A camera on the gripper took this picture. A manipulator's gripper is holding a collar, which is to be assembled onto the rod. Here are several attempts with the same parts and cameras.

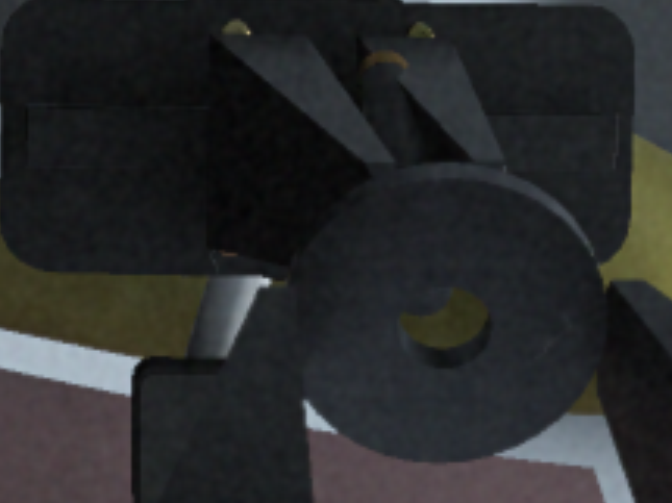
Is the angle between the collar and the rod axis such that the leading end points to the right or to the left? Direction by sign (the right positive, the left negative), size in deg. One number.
3

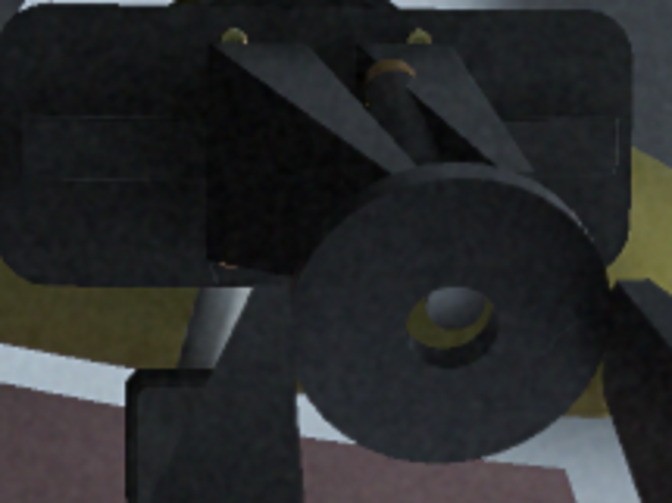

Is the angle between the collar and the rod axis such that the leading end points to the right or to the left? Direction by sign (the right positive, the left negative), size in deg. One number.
0
